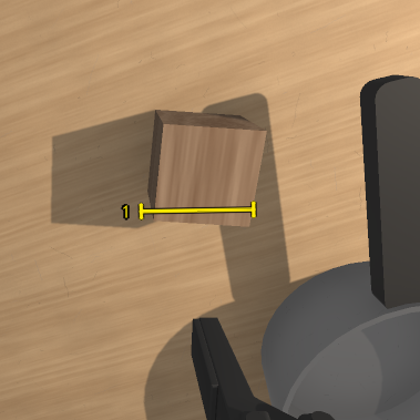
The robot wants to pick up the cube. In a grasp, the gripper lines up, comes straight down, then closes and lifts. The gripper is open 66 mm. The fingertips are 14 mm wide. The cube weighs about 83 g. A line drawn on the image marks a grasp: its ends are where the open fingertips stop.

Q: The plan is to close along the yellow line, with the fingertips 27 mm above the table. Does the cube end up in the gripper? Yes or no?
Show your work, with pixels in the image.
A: Open fingertips: [141, 211] and [253, 209]
Way in: clear.
The fingers overlap it by 25 mm from their tips.
Width at the pads: 51 mm
Once gripped, the pads press on it head-on.
Weight: about 83 g
Center of mass: [199, 164], 25 mm horizontally from the middle of where it's gripped
The pads can hold that.
Answer: Yes
